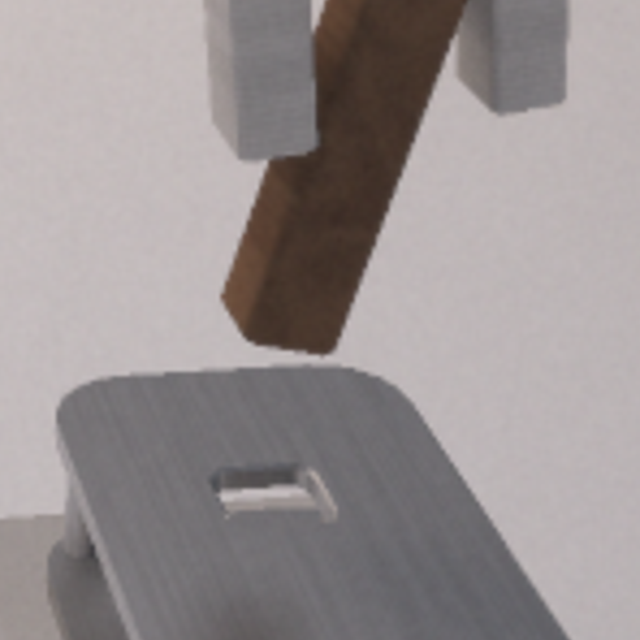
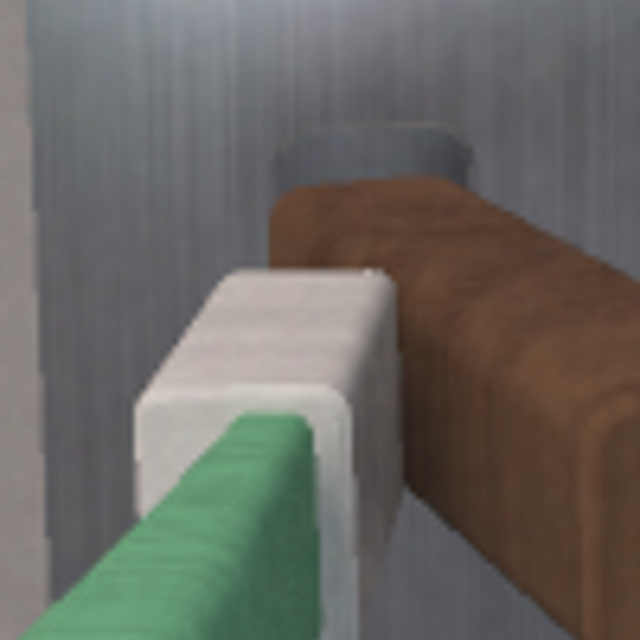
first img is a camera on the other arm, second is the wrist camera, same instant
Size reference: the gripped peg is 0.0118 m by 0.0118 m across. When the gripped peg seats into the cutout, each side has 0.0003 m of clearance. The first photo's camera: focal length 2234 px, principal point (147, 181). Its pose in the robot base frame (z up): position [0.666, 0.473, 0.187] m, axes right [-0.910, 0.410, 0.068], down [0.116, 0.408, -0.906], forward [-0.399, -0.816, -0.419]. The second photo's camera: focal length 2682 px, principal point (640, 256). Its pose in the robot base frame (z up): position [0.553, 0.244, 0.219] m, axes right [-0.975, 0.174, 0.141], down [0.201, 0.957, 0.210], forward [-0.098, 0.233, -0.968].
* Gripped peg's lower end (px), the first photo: (275, 328)
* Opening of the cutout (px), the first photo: (273, 495)
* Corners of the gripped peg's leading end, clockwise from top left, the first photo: (220, 299), (302, 313), (332, 357), (247, 344)
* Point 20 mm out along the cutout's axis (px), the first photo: (289, 346)
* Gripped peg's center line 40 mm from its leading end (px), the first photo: (394, 4)
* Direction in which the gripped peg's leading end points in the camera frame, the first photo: [-0.30, 0.89, 0.34]
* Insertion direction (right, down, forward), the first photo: [-0.07, 0.91, 0.42]
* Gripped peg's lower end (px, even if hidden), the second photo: (367, 278)
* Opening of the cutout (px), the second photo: (375, 223)
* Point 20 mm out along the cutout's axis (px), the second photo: (391, 291)
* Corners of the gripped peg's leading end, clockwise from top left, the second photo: (274, 196), (451, 181), (457, 357), (282, 376)
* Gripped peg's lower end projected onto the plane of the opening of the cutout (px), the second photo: (353, 206)
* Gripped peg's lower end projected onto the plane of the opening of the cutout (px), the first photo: (258, 490)

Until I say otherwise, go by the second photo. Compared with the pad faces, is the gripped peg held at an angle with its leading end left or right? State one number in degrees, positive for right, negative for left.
-22.3

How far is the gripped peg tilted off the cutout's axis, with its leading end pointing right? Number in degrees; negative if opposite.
-14.0

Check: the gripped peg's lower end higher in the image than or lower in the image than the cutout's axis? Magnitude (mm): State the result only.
Higher, 1.2 mm

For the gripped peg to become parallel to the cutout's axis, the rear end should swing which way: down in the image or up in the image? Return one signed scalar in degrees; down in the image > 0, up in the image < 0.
0.3
